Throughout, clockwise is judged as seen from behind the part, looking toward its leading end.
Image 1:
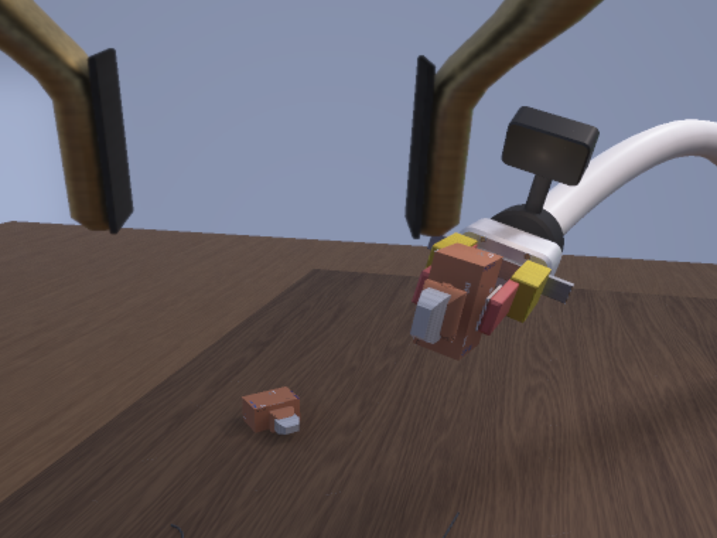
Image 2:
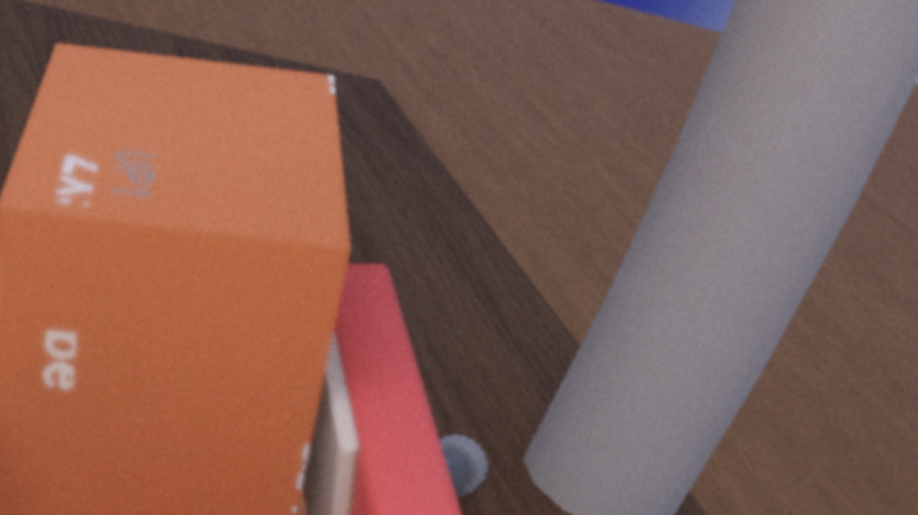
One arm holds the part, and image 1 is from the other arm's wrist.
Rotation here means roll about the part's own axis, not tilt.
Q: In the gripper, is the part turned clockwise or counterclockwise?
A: Clockwise
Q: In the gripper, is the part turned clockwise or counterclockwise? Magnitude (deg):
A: 5 degrees clockwise
